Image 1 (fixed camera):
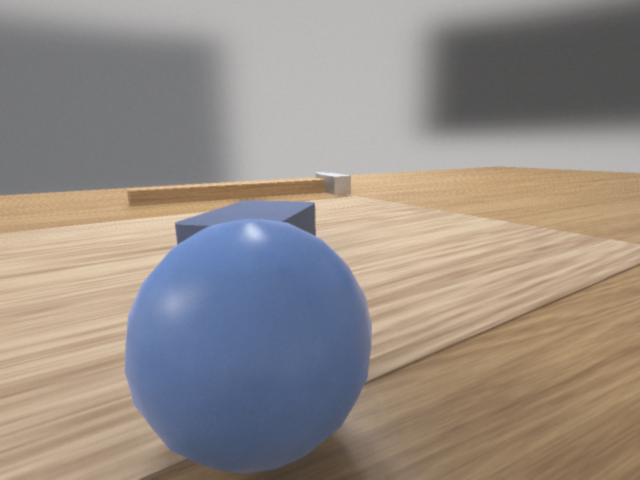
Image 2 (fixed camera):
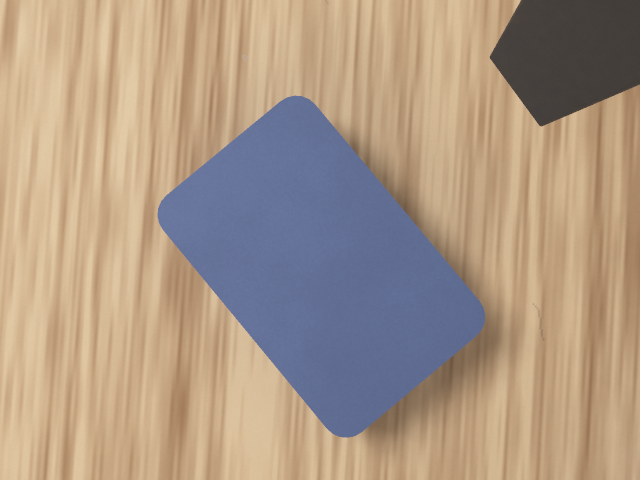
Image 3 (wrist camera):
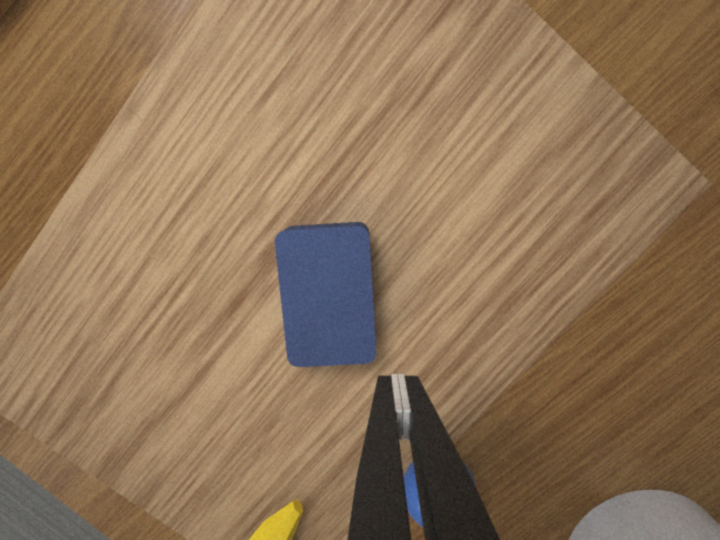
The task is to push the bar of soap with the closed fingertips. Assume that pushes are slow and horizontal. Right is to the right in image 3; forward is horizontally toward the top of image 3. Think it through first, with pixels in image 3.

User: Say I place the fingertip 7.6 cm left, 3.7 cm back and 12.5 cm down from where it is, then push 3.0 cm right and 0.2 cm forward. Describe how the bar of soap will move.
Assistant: Center of mass: (328, 293)
Path: (263, 343) to (310, 341)
Looking along the push, its line passes 3.0 cm right of the center of mass.
Pushing on the right turns it counterclockwise.
Answer: It slides, and turns counterclockwise by about 20° (seen from above).
